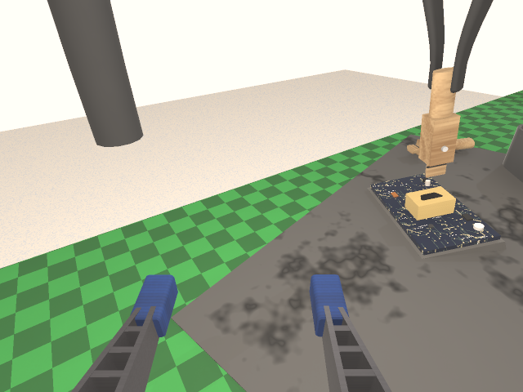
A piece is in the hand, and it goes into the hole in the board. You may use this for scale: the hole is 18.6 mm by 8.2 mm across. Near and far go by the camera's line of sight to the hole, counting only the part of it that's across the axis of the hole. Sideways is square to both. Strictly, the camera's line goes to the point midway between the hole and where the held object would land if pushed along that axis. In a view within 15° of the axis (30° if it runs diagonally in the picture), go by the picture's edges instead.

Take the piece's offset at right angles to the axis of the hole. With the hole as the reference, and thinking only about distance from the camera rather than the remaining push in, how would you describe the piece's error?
Further from the camera than the target
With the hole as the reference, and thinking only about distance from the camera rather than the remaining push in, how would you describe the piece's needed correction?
Closer to the camera
